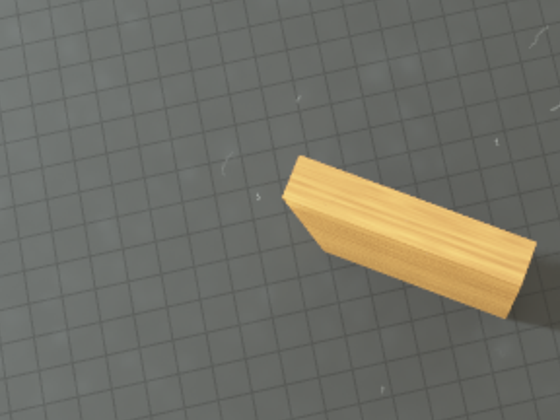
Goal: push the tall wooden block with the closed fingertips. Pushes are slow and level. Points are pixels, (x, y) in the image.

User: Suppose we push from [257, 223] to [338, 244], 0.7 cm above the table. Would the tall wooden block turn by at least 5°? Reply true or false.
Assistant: false
